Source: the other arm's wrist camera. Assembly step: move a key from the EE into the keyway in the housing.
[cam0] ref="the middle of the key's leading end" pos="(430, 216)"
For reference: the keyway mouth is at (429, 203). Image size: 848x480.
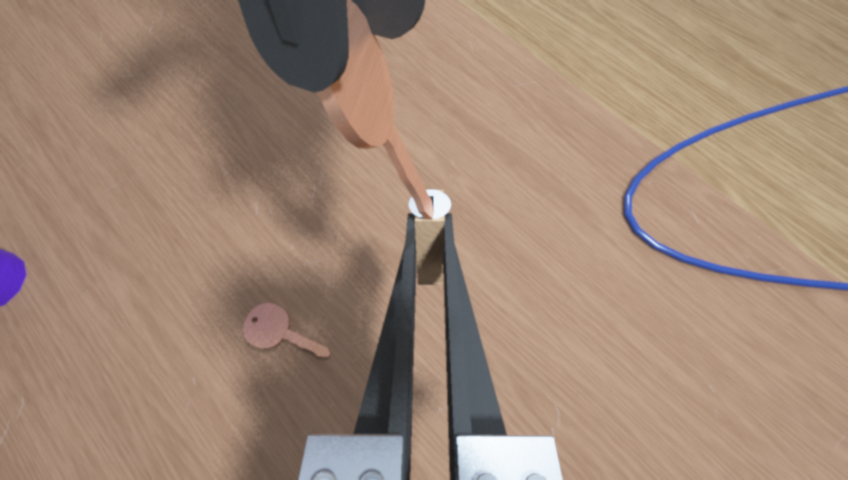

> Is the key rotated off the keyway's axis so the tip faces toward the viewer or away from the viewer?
Away

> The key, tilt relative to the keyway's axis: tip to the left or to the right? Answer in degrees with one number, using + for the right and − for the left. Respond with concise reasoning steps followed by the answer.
Tip at (430, 216)
30 mm back along its center line: (388, 137)
If it were straight, that would be at (430, 127)
The difference has a component of 42.0 px to the left
At about 4.22 px/mm, that's 42.0 / 4.22 = 10.0 mm
Its tail end leans asin(10.0 / 30) = 19° that way, so its tip points to the right
So: 19

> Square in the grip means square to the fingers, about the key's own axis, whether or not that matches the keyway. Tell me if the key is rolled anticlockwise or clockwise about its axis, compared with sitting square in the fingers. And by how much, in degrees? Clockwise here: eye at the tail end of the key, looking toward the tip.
15° anticlockwise

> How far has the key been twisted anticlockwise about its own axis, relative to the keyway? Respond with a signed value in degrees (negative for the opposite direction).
-8

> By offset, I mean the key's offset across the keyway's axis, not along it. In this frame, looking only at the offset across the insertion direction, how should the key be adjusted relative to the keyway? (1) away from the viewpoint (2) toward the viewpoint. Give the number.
1

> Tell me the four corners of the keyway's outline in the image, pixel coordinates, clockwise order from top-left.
(425, 195), (434, 195), (434, 212), (425, 212)

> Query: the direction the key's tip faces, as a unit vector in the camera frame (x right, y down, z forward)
[0.34, 0.58, 0.74]

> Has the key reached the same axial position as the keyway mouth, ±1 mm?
Yes

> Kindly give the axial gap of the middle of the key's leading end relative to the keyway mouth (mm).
0.6

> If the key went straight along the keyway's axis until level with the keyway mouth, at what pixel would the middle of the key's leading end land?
(430, 218)
